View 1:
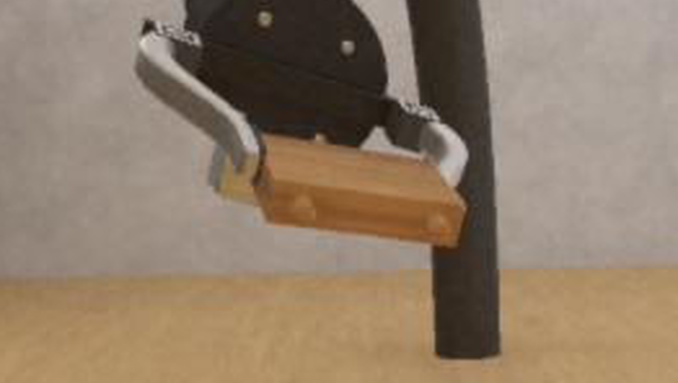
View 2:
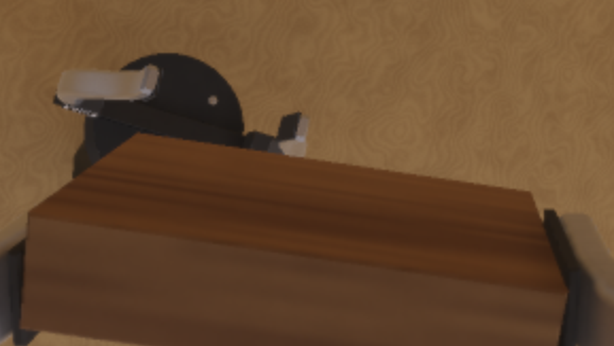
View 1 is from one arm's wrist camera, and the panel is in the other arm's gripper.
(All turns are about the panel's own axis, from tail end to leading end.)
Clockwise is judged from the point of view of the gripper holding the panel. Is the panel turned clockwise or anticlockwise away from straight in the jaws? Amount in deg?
7° clockwise
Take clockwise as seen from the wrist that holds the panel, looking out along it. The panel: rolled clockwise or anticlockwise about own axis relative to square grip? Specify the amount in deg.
7° clockwise
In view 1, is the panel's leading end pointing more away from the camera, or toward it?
Toward
